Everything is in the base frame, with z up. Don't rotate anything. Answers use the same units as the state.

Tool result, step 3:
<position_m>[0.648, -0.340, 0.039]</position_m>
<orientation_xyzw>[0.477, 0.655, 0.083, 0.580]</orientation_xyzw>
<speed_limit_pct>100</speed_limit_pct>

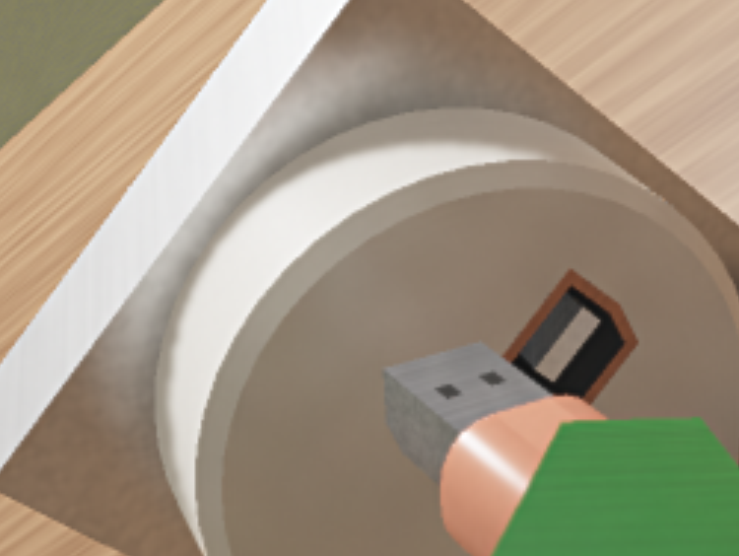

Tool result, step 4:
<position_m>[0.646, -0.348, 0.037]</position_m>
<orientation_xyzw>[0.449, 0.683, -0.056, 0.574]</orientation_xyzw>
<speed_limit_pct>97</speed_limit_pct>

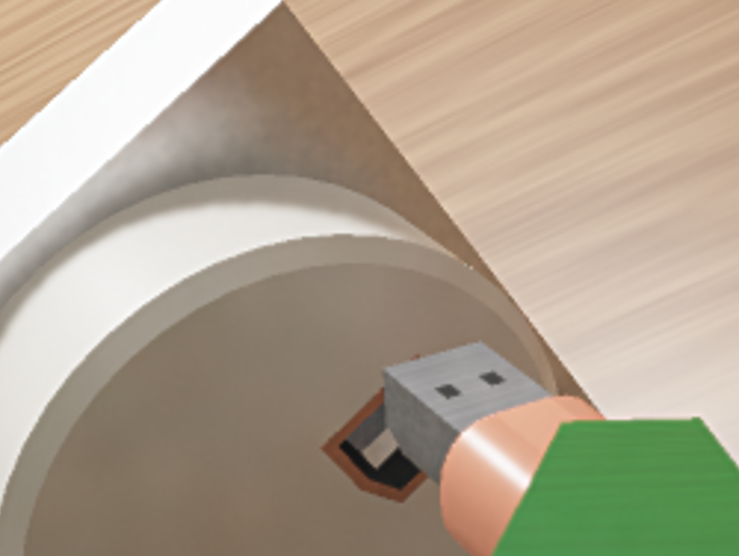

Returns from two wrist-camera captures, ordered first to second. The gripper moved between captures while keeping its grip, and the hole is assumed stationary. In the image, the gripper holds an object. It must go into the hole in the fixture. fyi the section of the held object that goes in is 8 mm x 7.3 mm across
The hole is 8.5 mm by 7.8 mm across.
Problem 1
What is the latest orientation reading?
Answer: [0.449, 0.683, -0.056, 0.574]
